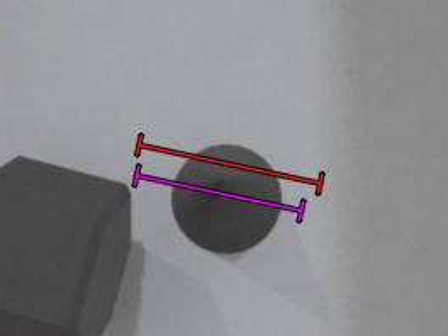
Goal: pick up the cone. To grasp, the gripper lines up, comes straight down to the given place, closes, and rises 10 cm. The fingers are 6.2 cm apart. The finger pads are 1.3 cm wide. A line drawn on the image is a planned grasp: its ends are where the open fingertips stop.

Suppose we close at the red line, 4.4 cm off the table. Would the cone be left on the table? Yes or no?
Yes
